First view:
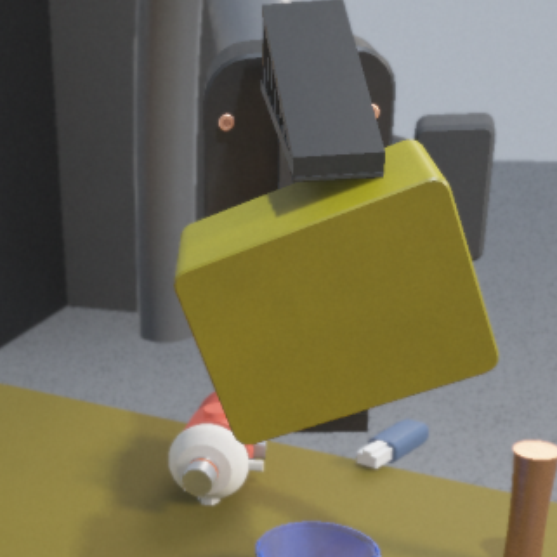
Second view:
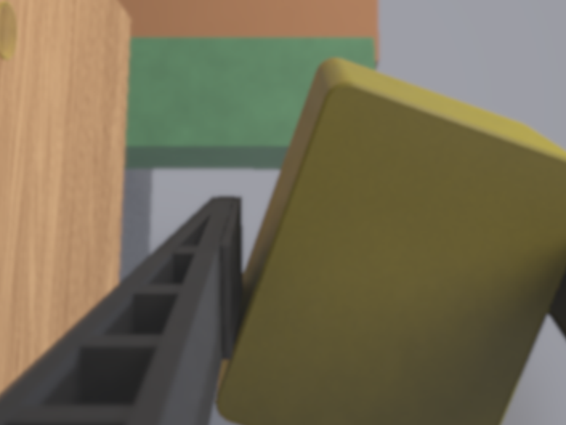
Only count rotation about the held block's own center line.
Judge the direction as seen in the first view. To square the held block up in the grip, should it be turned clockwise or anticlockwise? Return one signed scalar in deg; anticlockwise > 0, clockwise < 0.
-20
